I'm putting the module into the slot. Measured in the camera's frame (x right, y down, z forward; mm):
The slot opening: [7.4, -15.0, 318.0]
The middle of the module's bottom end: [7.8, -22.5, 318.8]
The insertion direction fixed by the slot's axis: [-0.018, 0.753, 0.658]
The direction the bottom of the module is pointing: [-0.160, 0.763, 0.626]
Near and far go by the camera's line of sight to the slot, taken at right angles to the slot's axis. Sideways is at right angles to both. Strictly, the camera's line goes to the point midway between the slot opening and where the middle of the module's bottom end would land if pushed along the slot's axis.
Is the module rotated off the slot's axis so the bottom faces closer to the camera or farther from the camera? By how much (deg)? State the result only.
2° closer
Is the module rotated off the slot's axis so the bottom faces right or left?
left
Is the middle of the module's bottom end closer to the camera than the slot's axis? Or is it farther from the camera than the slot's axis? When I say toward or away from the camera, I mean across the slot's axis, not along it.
farther
